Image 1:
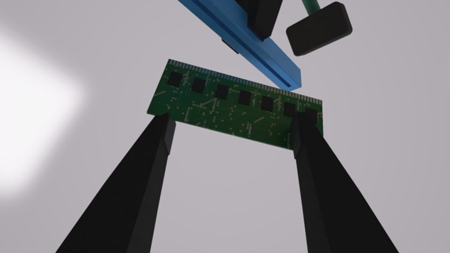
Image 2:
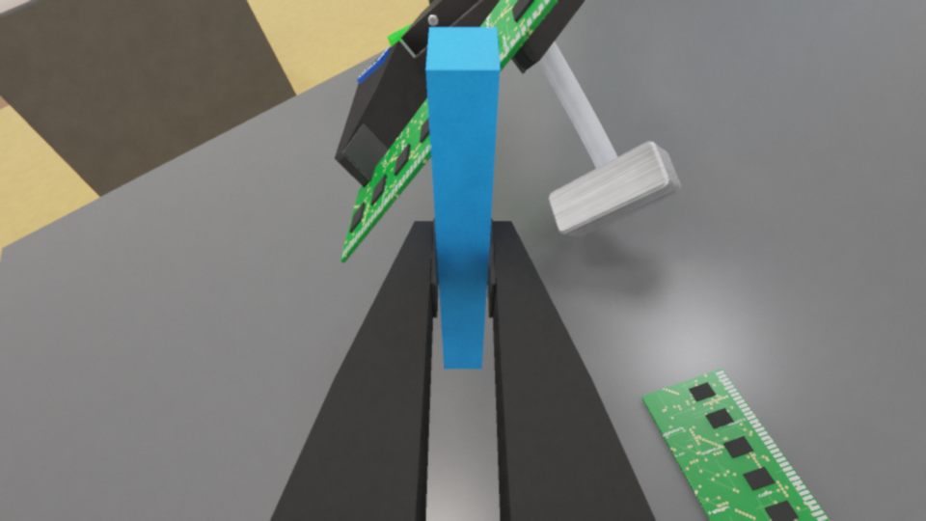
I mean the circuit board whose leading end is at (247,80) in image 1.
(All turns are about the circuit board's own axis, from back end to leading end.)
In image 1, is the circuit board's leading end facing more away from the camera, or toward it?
away
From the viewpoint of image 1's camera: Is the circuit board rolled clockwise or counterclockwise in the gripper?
clockwise
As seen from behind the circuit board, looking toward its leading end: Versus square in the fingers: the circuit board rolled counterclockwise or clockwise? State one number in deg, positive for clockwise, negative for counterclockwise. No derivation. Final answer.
+12
